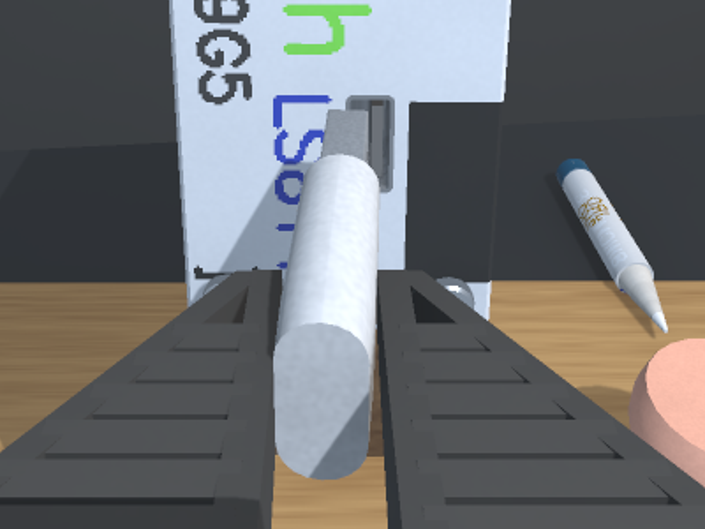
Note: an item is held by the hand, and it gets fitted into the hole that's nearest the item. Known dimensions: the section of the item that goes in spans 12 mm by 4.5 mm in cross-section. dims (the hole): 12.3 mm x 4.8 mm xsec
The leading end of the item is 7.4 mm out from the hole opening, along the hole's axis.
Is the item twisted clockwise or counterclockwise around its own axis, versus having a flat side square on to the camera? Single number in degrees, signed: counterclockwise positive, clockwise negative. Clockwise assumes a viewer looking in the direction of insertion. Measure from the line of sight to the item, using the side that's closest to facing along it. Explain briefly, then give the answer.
Across its leading end, its midline runs from (327, 156) to (368, 157)
Square to the camera, that would run from (327, 154) to (368, 159)
So it's rolled about 5° counterclockwise
So: +5
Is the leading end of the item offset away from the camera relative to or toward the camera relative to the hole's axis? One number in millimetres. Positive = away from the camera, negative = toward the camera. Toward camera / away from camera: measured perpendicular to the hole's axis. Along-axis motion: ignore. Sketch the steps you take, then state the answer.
Leading end at (347, 157), hole at (369, 144)
Gap along the axis ≈ 7.4 mm
Pushed straight in, it lands at (348, 124)
Its miss has a component of 21.3 px toward the camera
Scale that way ≈ 7.38 px/mm
Offset = 21.3 / 7.38 = 2.9 mm
So: -2.9
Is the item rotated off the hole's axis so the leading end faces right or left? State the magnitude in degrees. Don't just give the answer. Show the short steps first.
Leading end at (347, 157)
30 mm back along its center line: (326, 355)
If it were straight, that would be at (347, 356)
The difference has a component of 20.5 px left
At about 12.48 px/mm, that's 20.5 / 12.48 = 1.6 mm
Its rear end leans asin(1.6 / 30) = 3° that way, so its leading end points right
So: 3° right
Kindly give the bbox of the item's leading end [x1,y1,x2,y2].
[327, 108, 368, 204]
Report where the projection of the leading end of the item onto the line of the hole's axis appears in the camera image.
(371, 179)
